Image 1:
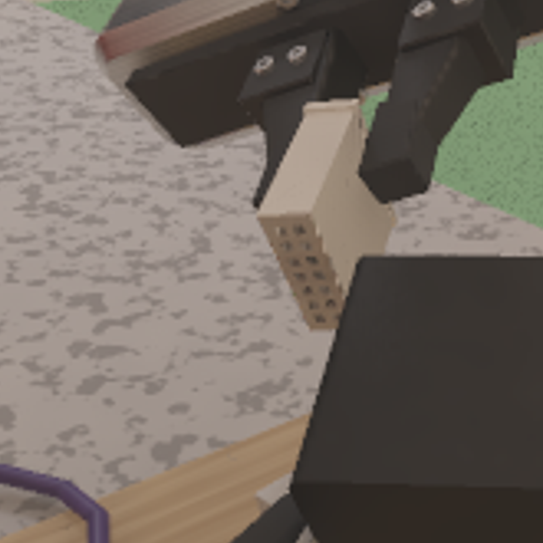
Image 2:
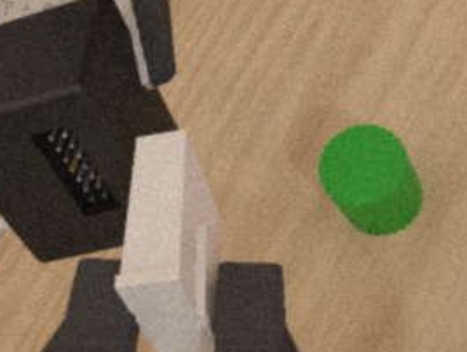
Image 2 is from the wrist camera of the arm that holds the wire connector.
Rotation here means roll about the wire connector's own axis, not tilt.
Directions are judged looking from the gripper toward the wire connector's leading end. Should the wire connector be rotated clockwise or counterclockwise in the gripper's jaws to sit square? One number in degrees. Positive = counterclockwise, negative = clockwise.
-14.0
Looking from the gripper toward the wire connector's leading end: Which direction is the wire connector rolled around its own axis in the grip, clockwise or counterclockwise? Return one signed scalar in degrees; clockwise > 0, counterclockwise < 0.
-14.0
